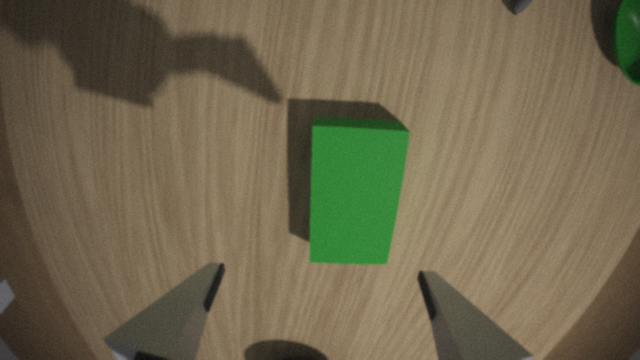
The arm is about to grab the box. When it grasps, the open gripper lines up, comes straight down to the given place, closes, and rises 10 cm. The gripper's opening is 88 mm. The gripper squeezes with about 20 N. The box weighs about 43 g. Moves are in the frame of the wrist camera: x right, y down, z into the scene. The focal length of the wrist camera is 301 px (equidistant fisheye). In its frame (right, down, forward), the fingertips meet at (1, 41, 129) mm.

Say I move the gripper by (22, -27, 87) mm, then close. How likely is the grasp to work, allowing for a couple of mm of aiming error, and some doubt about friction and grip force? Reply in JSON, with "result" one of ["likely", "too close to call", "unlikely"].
{"result": "likely"}
